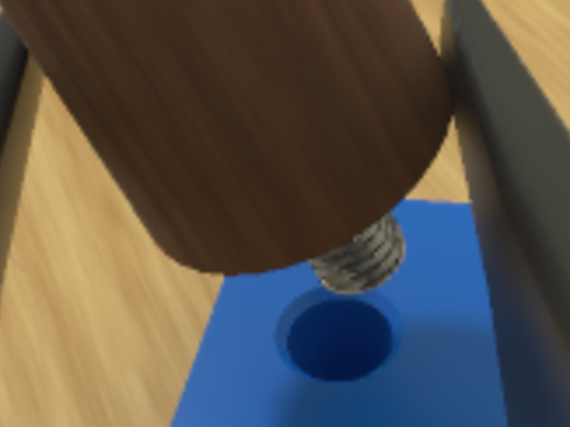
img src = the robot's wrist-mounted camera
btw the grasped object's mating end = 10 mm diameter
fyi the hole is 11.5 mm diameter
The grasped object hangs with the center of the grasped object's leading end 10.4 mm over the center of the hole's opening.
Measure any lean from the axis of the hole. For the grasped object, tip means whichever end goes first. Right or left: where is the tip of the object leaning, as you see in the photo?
right
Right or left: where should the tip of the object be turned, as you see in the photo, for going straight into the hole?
left
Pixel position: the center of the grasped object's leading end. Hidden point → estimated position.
(363,259)
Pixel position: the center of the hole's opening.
(338,331)
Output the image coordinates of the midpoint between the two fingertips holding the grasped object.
(244,22)
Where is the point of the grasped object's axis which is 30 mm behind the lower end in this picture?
(234,42)
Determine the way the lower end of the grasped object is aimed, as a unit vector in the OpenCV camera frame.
[0.43, 0.76, 0.49]
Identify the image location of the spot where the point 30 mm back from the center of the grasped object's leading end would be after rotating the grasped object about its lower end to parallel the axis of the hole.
(333,18)
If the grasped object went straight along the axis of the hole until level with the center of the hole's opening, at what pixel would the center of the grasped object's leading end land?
(371,329)
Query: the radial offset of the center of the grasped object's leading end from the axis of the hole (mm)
4 mm
